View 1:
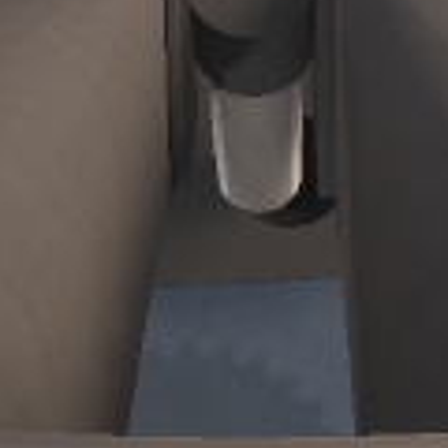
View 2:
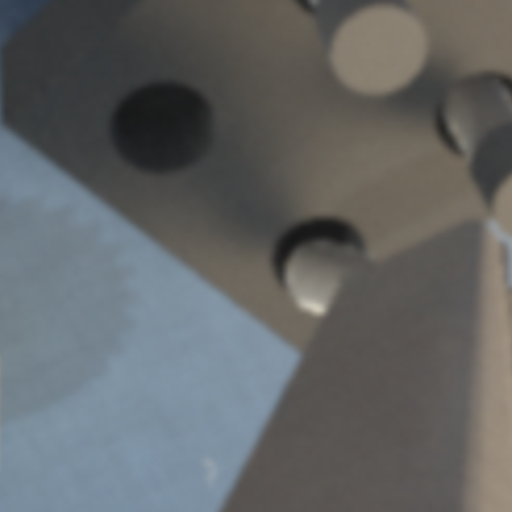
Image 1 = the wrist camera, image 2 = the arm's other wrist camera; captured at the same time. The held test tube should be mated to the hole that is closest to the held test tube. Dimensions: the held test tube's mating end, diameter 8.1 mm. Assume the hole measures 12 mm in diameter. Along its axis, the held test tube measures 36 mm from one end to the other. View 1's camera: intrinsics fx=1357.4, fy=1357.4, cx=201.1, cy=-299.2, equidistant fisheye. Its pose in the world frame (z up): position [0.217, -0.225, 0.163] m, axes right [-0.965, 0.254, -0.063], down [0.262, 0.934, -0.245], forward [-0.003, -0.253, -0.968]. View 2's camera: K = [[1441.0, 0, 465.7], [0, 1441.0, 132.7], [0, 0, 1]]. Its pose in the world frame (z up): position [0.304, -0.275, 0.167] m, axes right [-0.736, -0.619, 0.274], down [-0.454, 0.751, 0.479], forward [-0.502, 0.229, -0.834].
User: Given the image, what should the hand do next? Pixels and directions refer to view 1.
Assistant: Swing the held test tube's rear end 30° down in the image, pivoting on its leading end. Move the held test tube 3.0 mm right. Then slide it straight in.
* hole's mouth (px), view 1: [290, 171]
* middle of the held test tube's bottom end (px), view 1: [259, 178]
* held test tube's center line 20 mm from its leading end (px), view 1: [255, 84]
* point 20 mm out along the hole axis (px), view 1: [290, 192]
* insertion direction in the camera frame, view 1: [0.06, 0.24, 0.97]
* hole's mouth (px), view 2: [319, 257]
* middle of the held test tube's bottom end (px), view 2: [313, 272]
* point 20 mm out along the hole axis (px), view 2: [352, 355]
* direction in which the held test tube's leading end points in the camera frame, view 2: [-0.63, -0.11, 0.77]
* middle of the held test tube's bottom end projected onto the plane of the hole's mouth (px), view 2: [303, 243]
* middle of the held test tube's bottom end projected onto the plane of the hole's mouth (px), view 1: [260, 172]
